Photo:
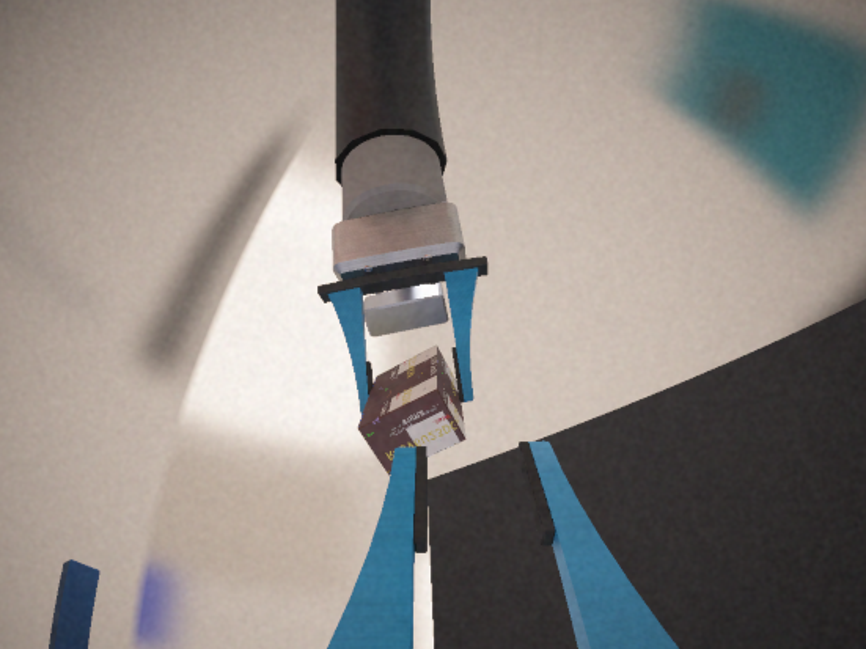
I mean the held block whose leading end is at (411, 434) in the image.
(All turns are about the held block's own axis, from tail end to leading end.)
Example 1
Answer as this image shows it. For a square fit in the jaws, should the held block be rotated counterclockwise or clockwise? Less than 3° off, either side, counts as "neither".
clockwise

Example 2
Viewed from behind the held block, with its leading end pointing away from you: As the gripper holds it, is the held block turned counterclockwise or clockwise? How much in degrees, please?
19° clockwise
